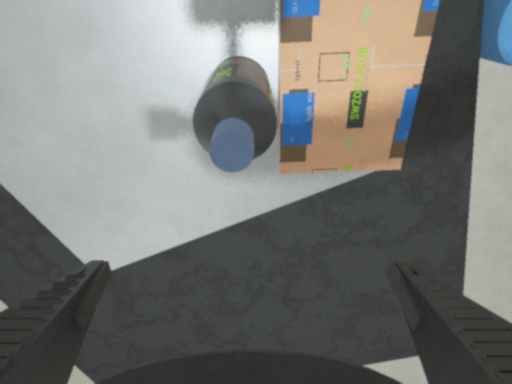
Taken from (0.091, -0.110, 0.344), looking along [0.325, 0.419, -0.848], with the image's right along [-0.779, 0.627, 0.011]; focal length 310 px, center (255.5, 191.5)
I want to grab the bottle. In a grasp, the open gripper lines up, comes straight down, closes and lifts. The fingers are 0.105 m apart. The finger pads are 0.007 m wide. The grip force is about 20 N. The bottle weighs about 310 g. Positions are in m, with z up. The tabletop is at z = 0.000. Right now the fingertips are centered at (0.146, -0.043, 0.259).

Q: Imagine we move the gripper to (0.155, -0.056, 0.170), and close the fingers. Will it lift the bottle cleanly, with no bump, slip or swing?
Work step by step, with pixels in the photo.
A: Open fingertips: (141, 155) and (311, 157)
Their height above the table: 0.170 m
Way in: clear.
Between the pads: nothing. They close 0.004 m short of it.
Answer: No.

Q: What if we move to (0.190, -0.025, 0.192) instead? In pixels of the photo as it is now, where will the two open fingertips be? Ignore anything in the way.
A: (131, 236) and (298, 237)

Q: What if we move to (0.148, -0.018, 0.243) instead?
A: (168, 273) and (396, 273)
